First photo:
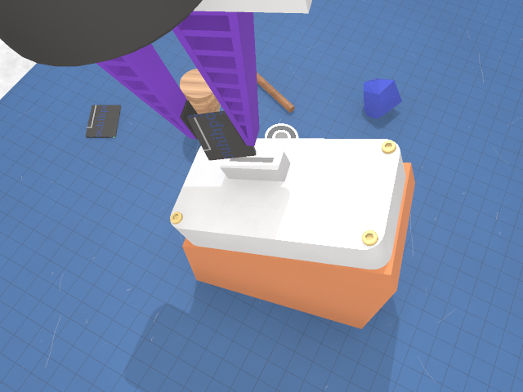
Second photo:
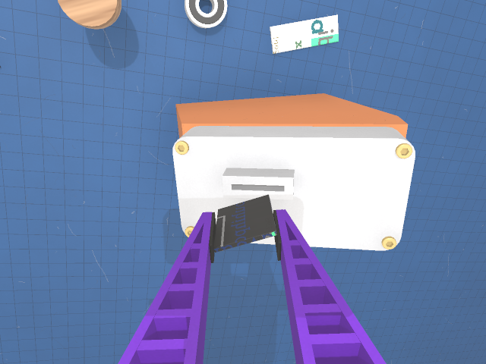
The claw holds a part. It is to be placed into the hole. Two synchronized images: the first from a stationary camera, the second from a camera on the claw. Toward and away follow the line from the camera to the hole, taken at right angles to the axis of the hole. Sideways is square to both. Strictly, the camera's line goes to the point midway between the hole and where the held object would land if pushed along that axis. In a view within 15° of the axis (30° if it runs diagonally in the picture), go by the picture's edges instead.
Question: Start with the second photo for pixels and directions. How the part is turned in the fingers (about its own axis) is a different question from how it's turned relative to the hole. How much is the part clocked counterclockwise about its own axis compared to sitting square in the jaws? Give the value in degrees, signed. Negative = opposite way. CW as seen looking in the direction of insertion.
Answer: 16
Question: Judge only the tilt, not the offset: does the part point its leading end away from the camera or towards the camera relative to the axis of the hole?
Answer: away
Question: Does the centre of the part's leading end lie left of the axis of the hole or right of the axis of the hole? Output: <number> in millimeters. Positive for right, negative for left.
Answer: -4
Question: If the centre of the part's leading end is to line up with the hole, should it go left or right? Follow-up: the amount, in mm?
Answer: right, 4 mm
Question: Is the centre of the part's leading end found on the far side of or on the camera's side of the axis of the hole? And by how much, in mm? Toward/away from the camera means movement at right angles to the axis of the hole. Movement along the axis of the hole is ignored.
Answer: far side, 6 mm
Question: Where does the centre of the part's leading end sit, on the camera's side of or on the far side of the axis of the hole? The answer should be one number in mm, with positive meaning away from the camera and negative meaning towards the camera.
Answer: 6
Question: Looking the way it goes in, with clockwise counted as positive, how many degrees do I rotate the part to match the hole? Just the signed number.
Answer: +16
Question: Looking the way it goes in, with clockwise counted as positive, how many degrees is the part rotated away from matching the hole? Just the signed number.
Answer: -16
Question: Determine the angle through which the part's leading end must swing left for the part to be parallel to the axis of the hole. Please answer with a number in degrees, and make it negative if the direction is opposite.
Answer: -9
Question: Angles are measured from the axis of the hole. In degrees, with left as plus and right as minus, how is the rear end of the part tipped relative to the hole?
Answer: -9°
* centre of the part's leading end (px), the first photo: [232, 156]
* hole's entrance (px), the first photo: [251, 159]
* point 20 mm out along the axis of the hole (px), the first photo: [235, 134]
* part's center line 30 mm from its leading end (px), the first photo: [214, 116]
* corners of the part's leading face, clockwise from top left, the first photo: [209, 157], [256, 152], [256, 155], [209, 160]
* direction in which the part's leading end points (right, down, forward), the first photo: [0.21, 0.52, 0.83]
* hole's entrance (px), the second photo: [257, 187]
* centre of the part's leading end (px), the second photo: [243, 203]
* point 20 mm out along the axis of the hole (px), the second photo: [252, 207]
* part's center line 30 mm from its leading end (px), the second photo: [245, 239]
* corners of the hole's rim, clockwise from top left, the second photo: [231, 184], [284, 185], [284, 191], [231, 189]
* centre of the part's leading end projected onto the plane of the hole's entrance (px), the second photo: [246, 195]
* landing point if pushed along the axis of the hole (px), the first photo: [239, 166]
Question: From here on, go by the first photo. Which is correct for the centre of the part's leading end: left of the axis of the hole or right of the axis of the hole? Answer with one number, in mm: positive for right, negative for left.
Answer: -7
